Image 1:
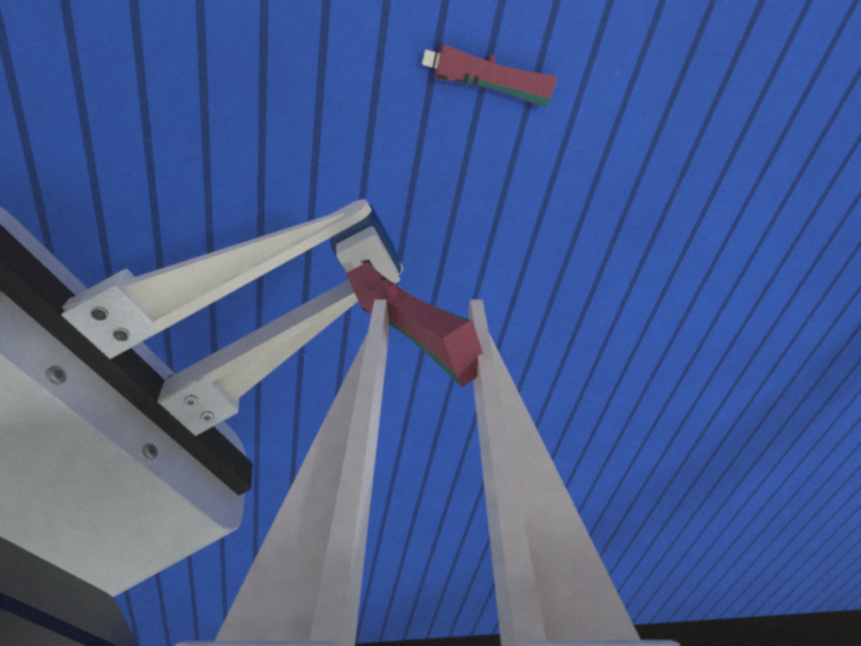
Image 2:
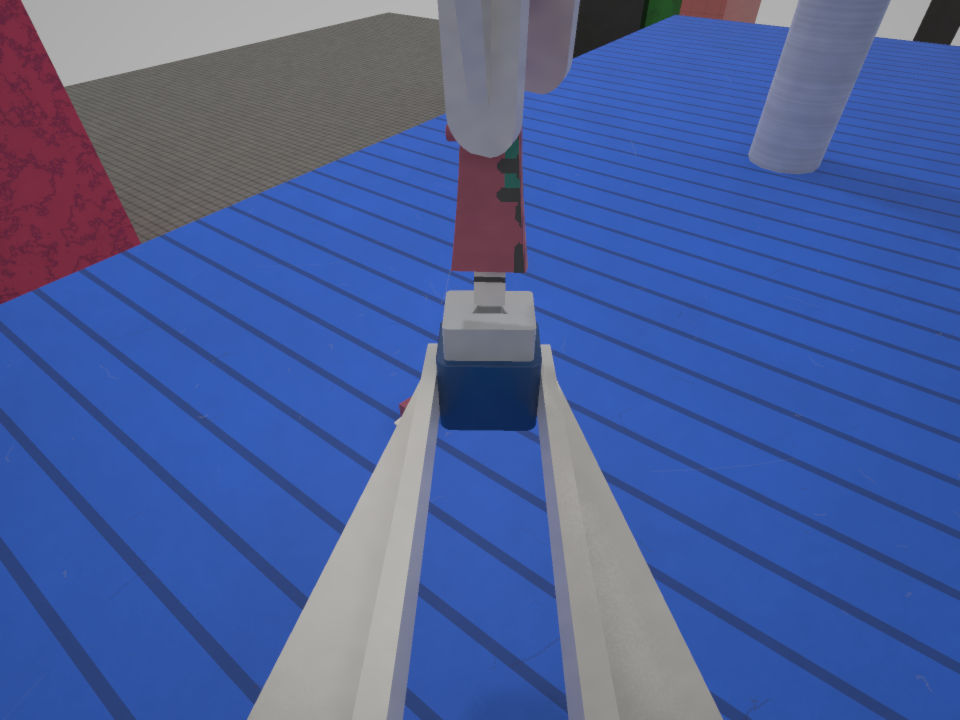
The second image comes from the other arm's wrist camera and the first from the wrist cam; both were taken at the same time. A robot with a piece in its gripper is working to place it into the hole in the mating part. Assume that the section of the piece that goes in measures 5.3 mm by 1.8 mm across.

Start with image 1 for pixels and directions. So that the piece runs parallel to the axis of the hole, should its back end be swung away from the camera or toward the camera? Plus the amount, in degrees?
away, 7 deg
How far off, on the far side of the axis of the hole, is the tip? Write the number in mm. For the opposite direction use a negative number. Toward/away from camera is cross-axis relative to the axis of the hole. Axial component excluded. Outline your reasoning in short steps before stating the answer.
Image 1: tip at [356, 281], hole at [369, 267]
Image 2: tip at [490, 304], hole at [489, 309]
Let g be the gap along the axis, d the offset away from image 1's camera, and s the offset to the right in image 1
s ≈ -4.1 mm
In image 1 it looks 3.0 mm out along the axis: 0.42 g + 0.91 d + 0.03 s = 3.0
In image 2 it looks 0.8 mm out along the axis: 0.83 g - 0.19 d + 0.53 s = 0.8
Solving: g = 4.0 mm, d = 1.6 mm
Final answer: 1.6
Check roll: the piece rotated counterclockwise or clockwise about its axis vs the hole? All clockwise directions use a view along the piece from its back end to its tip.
clockwise
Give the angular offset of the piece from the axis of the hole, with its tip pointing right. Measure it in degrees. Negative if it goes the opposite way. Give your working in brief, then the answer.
Tip at [356, 281]
50 mm back along its center line: [452, 345]
If it were straight, that would be at [373, 396]
The difference has a component of 87.0 px right
At about 5.16 px/mm, that's 87.0 / 5.16 = 16.9 mm
Its back end leans asin(16.9 / 50) = 20° that way, so its tip points left
Final answer: -20
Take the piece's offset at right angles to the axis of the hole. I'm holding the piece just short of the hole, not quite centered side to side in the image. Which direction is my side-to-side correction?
Rightward.
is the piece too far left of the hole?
yes
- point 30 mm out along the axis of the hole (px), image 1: [380, 321]
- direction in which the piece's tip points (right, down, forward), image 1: [-0.50, -0.32, 0.80]
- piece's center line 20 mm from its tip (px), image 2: [491, 180]
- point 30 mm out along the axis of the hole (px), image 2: [490, 137]
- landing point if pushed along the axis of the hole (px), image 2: [489, 323]
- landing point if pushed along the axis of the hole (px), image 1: [355, 275]
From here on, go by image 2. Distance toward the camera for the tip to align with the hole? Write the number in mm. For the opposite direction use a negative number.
-4.4
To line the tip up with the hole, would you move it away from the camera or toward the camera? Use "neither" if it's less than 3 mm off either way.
away
